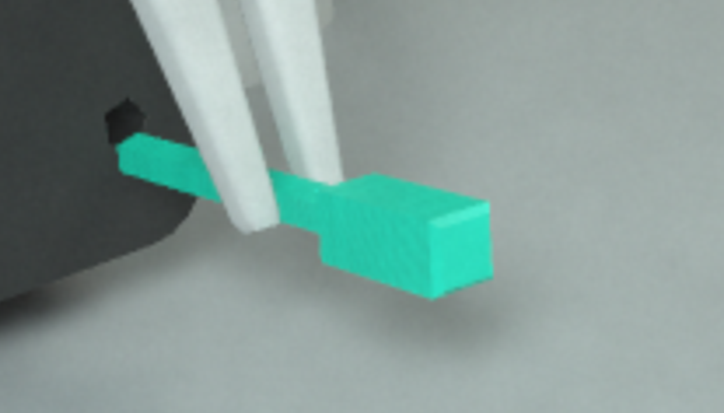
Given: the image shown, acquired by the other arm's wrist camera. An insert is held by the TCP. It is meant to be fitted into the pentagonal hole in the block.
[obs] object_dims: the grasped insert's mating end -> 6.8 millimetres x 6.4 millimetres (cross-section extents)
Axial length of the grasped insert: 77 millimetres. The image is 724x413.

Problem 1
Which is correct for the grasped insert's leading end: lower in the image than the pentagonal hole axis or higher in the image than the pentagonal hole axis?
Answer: Lower
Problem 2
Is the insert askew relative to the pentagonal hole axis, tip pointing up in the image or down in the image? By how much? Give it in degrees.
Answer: 0.9 deg up
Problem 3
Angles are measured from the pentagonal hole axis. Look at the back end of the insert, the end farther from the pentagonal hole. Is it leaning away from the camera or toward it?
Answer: Toward it
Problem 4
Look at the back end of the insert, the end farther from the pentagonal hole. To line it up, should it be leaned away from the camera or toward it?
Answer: Away
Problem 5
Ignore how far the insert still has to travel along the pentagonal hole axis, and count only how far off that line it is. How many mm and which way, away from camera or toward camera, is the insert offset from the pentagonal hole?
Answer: 2.2 mm away from the camera.
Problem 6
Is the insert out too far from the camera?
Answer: Yes
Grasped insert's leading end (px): (134,154)
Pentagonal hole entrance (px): (125,124)
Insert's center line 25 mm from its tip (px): (223,180)
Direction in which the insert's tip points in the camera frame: [-0.58, -0.15, 0.80]
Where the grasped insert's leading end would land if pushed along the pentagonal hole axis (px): (130,153)
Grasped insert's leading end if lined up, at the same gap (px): (129,125)
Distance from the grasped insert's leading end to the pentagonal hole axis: 4.9 mm
